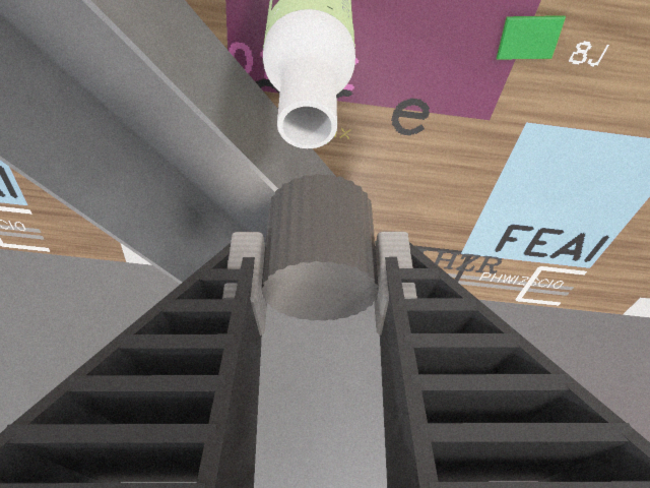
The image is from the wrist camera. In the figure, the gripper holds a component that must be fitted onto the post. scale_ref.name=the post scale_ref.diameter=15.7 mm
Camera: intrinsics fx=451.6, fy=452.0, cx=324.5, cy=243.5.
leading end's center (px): (320, 210)
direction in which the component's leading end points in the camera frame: [0.00, -0.81, 0.59]
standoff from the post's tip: 2.85 cm
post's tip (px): (307, 126)
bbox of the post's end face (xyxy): [277, 101, 337, 149]
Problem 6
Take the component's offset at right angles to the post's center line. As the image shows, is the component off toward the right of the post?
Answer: Yes
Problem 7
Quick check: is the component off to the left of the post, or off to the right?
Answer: It's off to the right.
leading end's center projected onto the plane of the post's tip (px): (320, 126)
